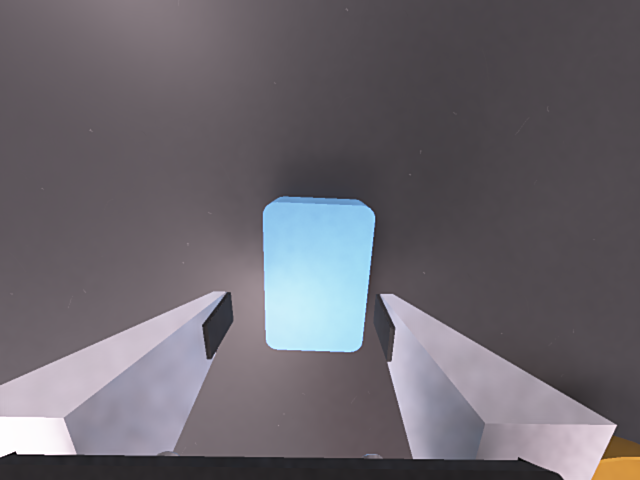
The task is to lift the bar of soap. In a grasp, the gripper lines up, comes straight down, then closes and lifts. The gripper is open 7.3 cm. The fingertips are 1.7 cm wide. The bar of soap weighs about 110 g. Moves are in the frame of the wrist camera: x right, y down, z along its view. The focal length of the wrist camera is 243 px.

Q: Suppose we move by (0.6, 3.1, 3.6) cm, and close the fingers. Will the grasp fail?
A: No.

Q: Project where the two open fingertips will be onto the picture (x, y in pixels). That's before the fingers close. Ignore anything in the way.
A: (260, 338) and (371, 339)

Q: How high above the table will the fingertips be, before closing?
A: 1.4 cm

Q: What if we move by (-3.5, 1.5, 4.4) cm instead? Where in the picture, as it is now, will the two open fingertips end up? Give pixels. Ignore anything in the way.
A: (205, 310) and (310, 312)

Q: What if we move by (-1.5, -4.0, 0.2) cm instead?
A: (205, 228) and (344, 230)

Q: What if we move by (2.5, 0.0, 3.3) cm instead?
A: (289, 292) and (401, 294)

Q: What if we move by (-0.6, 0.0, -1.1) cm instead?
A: (212, 312) and (367, 315)

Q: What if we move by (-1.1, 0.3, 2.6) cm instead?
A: (229, 300) and (347, 301)
